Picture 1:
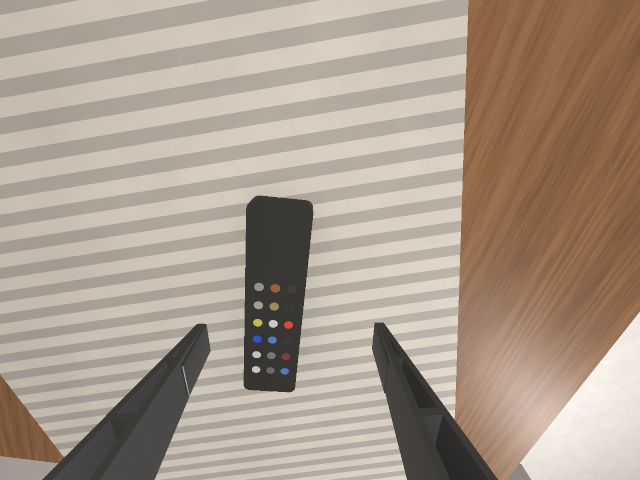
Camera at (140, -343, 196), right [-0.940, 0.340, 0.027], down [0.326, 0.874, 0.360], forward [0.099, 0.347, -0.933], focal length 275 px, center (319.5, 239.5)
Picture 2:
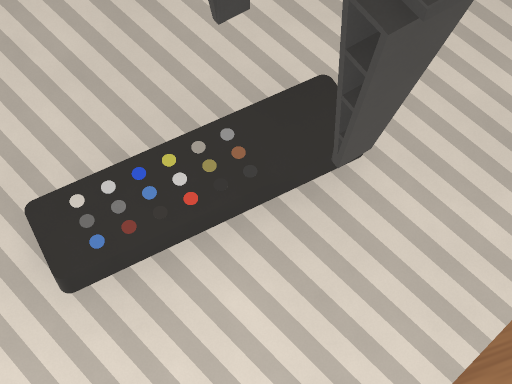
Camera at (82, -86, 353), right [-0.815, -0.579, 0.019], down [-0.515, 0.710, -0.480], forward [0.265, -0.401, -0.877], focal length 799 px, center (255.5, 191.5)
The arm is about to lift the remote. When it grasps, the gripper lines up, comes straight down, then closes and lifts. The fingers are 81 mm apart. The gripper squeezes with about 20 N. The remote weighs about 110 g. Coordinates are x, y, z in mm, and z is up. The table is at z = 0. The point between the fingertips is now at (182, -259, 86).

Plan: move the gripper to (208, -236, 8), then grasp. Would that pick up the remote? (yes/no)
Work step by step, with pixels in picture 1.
Open fingertips: (227, 300) and (329, 299)
Their height above the table: 8 mm
Way in: clear.
The fingers overlap it by 10 mm from their tips.
Width at the pads: 45 mm
Once gripped, the pads press on it about 5° from head-on.
Weight: about 110 g
Center of mass: (275, 304), 4 mm horizontally from the middle of where it's gripped
The pads can hold that.
Answer: yes

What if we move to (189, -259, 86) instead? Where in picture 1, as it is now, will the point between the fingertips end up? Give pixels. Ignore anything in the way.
(278, 340)

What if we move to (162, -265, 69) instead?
(324, 294)

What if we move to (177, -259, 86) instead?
(301, 333)

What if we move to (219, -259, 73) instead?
(230, 340)

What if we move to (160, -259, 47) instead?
(329, 282)

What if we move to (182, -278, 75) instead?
(278, 293)

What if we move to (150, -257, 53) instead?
(346, 284)

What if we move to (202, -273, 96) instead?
(236, 341)
